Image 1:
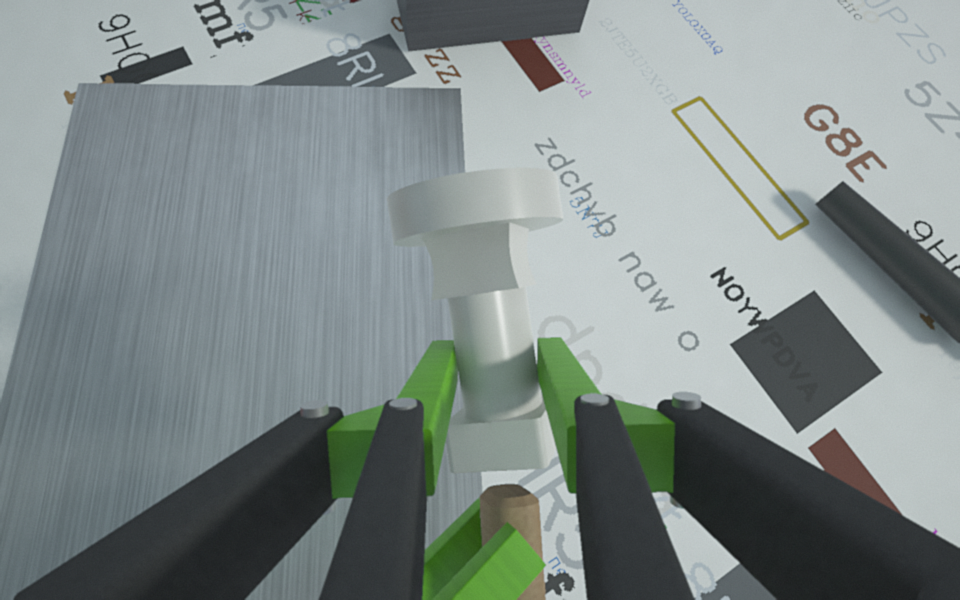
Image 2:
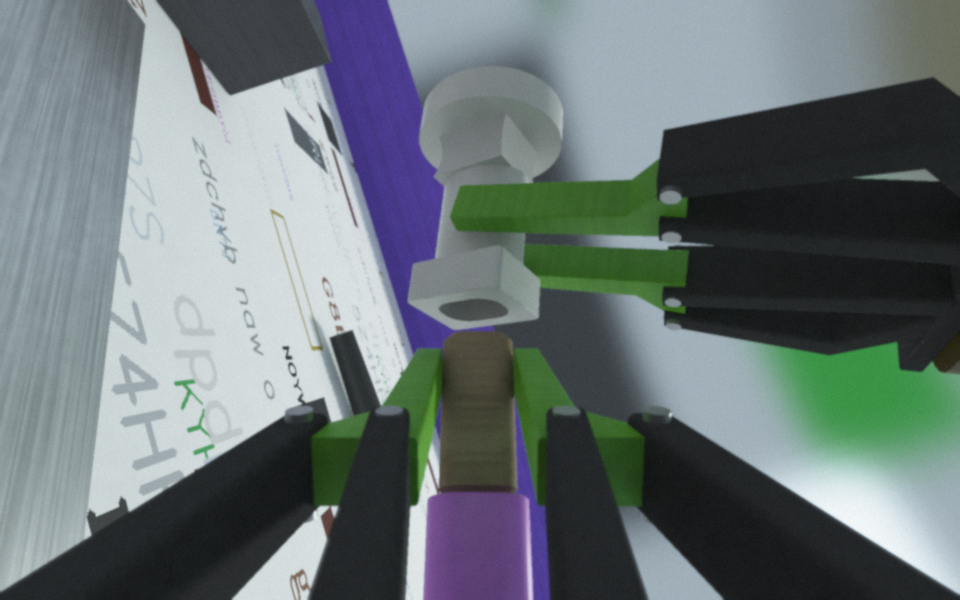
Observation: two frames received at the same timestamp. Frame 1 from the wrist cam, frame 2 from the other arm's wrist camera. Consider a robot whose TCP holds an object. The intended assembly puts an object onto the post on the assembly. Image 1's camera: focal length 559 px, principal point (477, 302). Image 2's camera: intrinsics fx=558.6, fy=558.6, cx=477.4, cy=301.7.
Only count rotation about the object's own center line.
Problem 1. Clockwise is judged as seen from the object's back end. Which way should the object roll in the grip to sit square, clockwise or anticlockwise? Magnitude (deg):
14° anticlockwise
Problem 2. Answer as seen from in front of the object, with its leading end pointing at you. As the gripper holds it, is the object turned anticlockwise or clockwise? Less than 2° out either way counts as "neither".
Anticlockwise
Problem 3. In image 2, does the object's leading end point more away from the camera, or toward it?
Toward
